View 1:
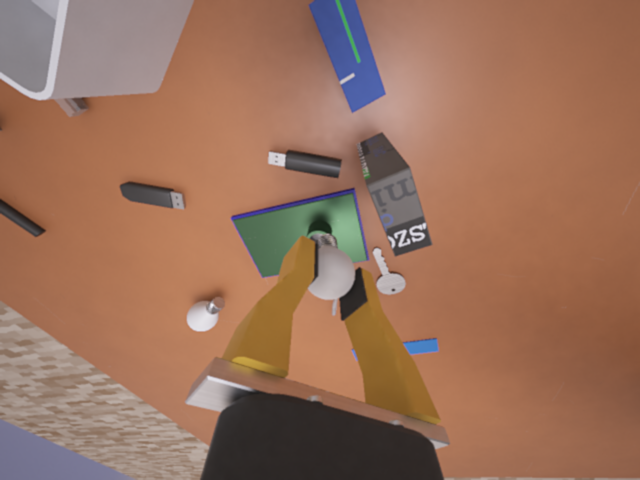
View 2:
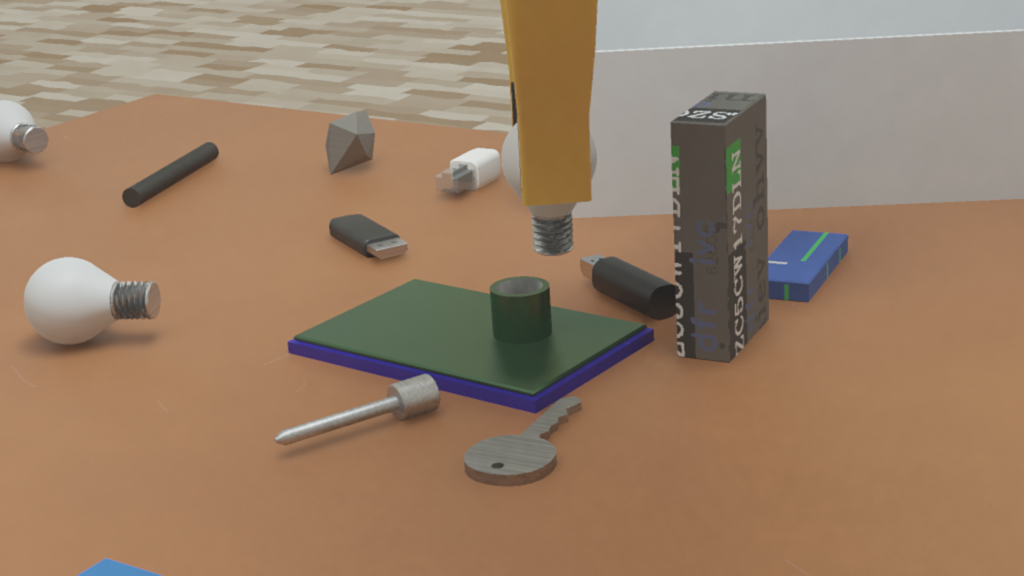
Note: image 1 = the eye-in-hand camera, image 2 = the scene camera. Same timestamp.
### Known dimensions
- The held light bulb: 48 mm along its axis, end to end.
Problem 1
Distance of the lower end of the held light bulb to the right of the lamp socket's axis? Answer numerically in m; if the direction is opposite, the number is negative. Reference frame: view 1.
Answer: 0.006
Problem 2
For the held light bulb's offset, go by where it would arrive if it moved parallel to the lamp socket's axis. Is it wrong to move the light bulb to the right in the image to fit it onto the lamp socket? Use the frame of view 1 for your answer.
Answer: Yes
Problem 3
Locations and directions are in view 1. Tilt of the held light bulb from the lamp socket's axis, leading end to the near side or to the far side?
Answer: near side
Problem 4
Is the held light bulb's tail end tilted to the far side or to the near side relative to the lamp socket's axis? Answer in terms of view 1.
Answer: far side
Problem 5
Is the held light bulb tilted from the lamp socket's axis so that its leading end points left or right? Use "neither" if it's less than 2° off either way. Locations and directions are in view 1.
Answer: left
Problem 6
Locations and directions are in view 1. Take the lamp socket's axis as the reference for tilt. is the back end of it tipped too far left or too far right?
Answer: right
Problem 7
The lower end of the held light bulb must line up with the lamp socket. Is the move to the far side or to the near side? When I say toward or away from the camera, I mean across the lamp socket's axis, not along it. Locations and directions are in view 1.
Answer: far side
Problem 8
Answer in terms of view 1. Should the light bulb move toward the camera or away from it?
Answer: away
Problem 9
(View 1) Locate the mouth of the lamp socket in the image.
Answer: (318, 242)
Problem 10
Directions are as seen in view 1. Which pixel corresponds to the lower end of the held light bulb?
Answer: (327, 241)
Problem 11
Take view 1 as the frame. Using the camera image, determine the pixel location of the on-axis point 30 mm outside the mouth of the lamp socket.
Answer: (315, 266)
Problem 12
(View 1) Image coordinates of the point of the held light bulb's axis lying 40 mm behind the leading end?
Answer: (329, 282)
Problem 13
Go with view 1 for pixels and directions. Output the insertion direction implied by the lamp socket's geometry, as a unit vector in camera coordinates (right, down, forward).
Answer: [0.08, -0.55, 0.83]
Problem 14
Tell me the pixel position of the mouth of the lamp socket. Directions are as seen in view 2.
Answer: (519, 286)
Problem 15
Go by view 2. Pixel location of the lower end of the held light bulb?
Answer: (553, 248)
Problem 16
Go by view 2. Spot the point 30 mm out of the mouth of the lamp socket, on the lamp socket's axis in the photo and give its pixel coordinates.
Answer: (514, 200)
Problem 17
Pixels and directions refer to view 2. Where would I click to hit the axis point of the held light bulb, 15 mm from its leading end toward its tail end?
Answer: (551, 206)
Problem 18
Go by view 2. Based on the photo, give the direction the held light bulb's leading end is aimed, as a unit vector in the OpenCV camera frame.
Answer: [0.06, 0.91, 0.42]
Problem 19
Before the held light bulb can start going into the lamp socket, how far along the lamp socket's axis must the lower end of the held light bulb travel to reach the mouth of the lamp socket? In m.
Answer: 0.013 m
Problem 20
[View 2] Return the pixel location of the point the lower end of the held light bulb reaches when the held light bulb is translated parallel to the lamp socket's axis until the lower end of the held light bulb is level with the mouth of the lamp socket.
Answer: (555, 284)
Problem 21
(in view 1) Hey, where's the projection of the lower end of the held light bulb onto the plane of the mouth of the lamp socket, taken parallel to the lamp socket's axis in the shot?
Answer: (328, 232)
